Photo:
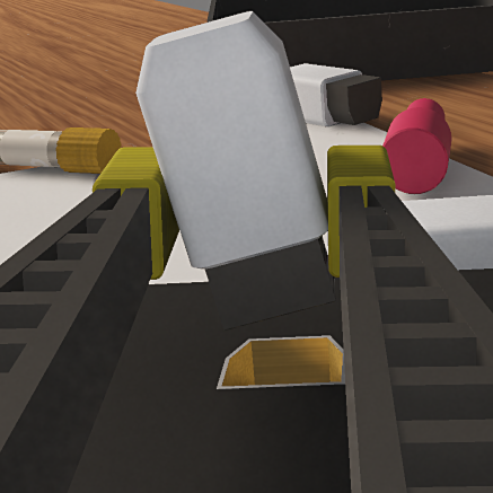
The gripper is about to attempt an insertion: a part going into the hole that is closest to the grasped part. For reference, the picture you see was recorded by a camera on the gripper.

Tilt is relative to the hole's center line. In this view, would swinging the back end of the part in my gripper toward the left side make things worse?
Yes
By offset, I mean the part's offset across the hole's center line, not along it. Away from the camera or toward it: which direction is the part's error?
Away from the camera.
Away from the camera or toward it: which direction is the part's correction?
Toward the camera.
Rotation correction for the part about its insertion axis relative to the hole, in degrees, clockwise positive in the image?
+3.0
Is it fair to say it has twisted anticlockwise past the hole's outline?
Yes
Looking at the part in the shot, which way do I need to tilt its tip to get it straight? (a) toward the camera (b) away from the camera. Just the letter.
b
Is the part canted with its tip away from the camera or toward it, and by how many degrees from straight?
Tip toward the camera, 1.9°
